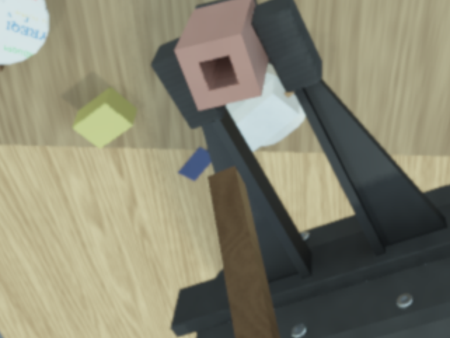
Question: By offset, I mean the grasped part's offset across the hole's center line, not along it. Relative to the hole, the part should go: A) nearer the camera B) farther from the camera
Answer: A
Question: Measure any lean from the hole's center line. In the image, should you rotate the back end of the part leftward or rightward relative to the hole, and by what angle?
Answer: Leftward, 17°
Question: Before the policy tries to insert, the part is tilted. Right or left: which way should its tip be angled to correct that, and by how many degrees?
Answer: Right, 17 degrees
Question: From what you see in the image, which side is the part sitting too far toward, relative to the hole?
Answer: The right
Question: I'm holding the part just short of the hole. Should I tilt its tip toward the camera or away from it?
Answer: Away from the camera.
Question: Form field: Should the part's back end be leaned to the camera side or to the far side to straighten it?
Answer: The back end should be leaned 5° to the camera side.
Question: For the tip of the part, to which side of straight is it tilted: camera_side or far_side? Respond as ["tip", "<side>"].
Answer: ["tip", "camera_side"]
